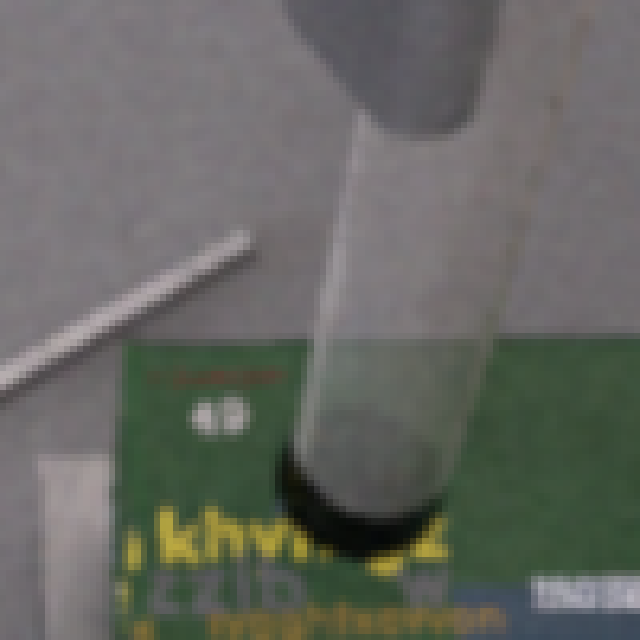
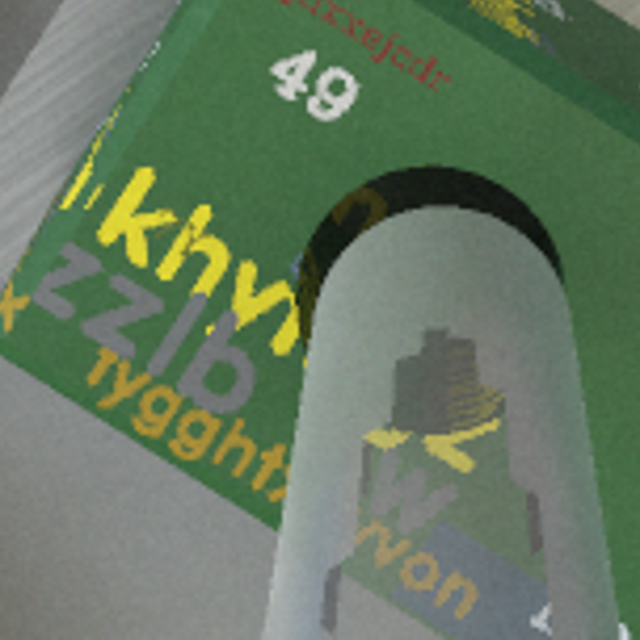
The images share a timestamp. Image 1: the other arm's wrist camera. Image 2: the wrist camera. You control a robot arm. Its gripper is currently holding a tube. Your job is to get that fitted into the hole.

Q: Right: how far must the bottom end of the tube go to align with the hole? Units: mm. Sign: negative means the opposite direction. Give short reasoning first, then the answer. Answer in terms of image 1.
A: Leading end at [375, 447], hole at [361, 483]
Gap along the axis ≈ 7.2 mm
Pushed straight in, it lands at [366, 479]
Its miss has a component of 4.8 px right
Scale that way ≈ 10.32 px/mm
Offset = 4.8 / 10.32 = 0.5 mm
Answer: -0.5
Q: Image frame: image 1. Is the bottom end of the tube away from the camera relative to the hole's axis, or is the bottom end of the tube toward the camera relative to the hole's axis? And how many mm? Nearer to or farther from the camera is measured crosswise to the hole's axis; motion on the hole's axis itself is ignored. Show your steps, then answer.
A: Image 1: leading end at [375, 447], hole at [361, 483]
Image 2: leading end at [442, 331], hole at [431, 300]
Let g be the gap along the axis, d the offset away from image 1's camera, and s the offset to the right in image 1
s ≈ 0.5 mm
In image 1 it looks 3.7 mm out along the axis: 0.44 g + 0.9 d = 3.7
In image 2 it looks 1.8 mm out along the axis: 0.24 g - 0.64 d + 0.73 s = 1.8
Solving: g = 7.4 mm, d = 0.5 mm
Answer: 0.5 mm away
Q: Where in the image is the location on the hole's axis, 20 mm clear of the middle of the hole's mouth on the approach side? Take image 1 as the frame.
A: [385, 388]
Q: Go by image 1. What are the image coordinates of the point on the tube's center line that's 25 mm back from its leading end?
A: [407, 320]
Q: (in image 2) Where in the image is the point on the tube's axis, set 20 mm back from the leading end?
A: [442, 427]
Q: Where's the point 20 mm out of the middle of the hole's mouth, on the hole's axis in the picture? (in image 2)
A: [429, 390]
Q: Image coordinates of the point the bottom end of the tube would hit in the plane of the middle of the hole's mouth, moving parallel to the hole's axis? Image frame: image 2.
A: [442, 300]
